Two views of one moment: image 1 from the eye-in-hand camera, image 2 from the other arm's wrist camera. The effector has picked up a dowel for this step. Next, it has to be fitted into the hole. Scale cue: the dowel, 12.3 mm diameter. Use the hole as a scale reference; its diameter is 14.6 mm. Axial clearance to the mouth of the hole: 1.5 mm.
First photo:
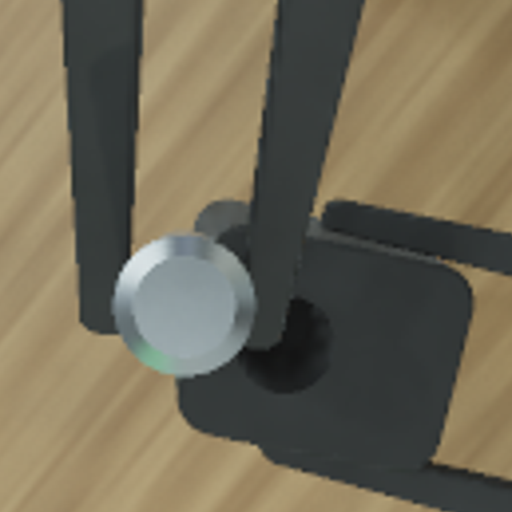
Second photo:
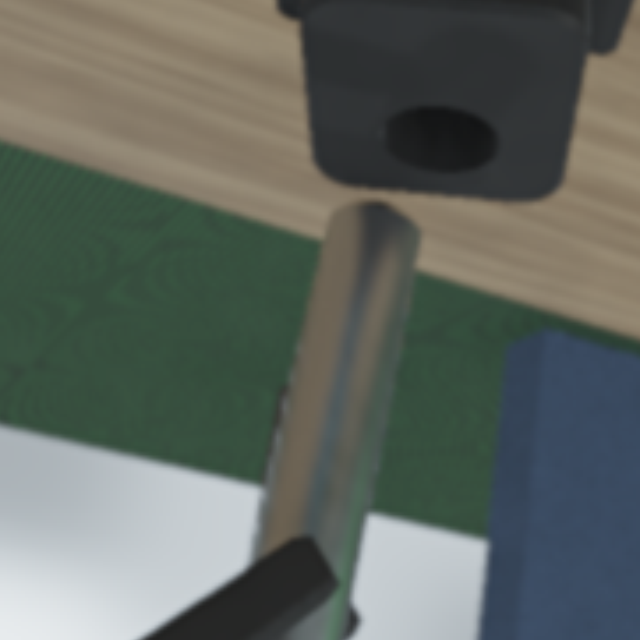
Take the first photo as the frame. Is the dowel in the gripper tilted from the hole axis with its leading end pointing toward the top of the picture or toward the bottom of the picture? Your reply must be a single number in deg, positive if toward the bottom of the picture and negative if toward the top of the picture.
+5
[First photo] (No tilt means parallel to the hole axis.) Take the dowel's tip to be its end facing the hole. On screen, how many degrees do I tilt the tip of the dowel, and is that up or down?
5°, up
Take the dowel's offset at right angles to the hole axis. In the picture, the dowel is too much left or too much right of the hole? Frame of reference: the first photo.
Too much left
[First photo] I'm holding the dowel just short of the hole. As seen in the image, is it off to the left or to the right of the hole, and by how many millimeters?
To the left, 14.8 mm
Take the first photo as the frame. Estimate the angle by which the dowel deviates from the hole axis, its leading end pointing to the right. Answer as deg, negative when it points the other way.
+1
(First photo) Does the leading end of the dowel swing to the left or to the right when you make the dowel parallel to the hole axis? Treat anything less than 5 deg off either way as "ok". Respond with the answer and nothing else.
ok
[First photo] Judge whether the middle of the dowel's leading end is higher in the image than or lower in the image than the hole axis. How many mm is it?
10.9 mm higher
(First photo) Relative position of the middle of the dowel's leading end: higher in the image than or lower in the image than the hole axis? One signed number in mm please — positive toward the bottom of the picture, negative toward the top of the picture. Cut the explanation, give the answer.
-10.9
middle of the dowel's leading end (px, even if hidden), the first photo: (183, 272)
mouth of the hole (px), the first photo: (285, 345)
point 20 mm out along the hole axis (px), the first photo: (299, 369)
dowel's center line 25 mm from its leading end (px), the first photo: (184, 279)
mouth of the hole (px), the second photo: (440, 140)
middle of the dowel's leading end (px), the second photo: (378, 215)
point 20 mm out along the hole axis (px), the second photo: (424, 291)
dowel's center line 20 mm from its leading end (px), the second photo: (346, 361)
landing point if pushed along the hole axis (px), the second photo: (379, 205)
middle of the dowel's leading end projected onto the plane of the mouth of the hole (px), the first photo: (183, 271)
